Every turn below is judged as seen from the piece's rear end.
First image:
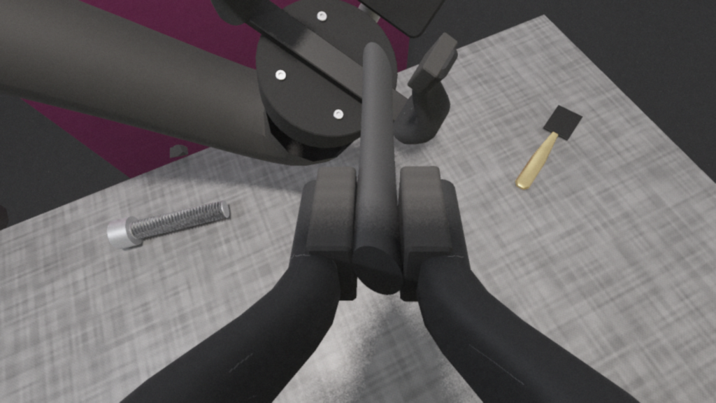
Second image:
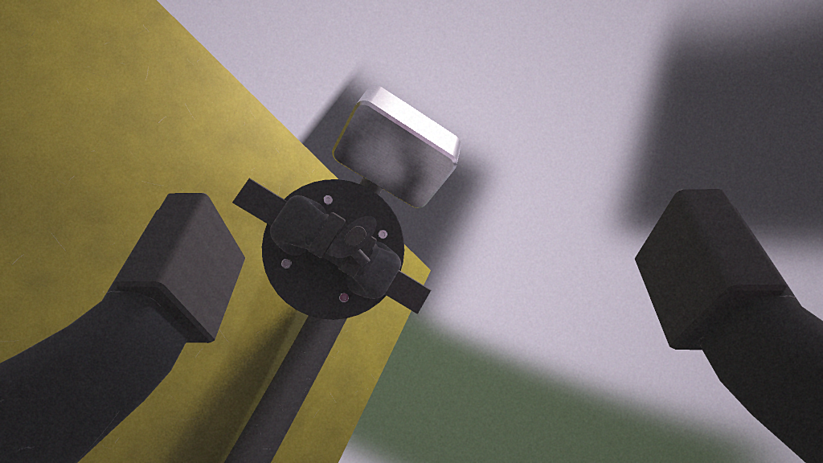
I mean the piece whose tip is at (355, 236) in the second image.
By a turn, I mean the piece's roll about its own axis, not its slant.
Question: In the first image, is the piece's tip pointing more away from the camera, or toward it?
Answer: away

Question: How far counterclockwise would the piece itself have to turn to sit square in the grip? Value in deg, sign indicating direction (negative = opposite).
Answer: -15
